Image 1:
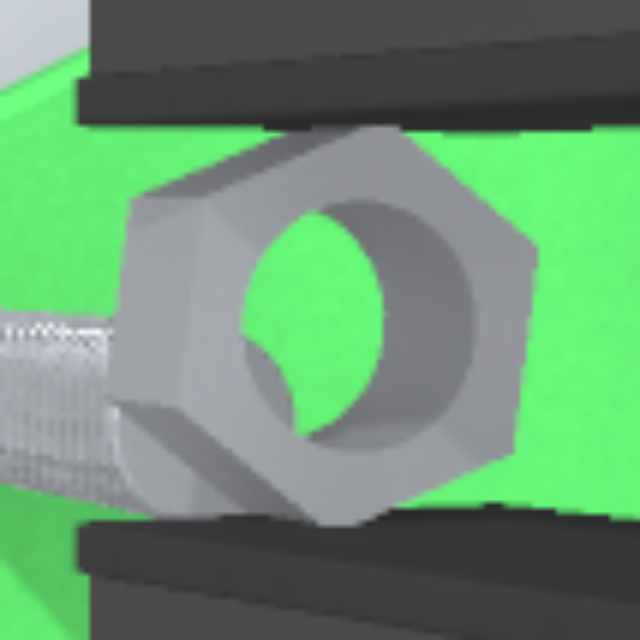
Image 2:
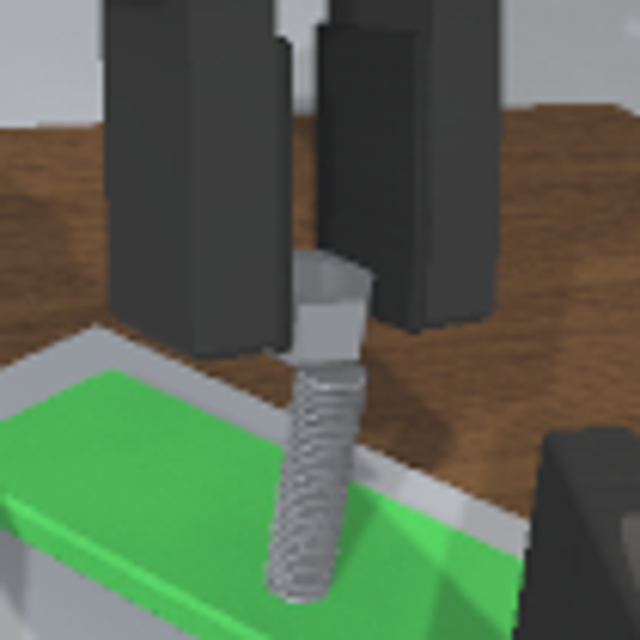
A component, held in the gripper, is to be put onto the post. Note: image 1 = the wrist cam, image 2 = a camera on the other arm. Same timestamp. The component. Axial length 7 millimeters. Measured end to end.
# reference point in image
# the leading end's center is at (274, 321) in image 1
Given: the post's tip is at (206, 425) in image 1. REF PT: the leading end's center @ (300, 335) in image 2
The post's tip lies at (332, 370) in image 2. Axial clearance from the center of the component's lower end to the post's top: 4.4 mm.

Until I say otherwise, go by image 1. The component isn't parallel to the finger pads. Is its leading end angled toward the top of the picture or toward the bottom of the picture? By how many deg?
0 deg
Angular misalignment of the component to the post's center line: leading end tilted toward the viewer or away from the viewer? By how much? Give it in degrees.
0 deg
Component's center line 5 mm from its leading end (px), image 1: (336, 324)
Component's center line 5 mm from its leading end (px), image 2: (307, 291)
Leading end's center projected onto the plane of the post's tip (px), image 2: (295, 372)
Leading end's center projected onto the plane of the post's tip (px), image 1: (223, 317)
